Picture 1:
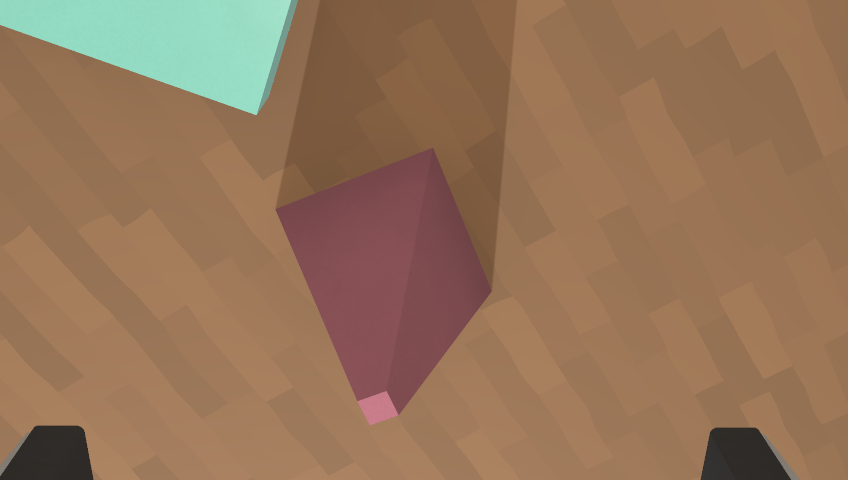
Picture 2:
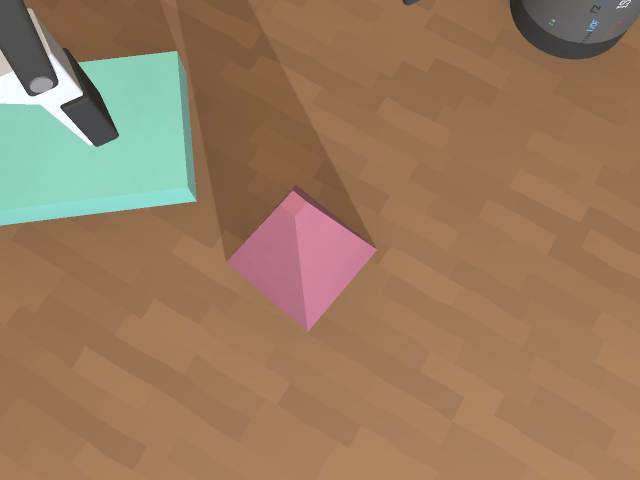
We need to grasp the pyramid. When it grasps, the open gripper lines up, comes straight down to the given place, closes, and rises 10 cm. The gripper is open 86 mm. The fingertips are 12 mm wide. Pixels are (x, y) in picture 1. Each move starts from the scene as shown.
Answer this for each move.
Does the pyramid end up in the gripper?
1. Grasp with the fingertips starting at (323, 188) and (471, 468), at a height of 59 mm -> Yes.
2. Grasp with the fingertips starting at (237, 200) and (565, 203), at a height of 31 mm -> No.
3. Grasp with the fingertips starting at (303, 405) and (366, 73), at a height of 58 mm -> No.
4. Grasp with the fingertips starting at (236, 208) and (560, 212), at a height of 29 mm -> No.
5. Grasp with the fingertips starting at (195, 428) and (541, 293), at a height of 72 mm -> Yes.
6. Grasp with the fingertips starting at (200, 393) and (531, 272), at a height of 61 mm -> Yes.
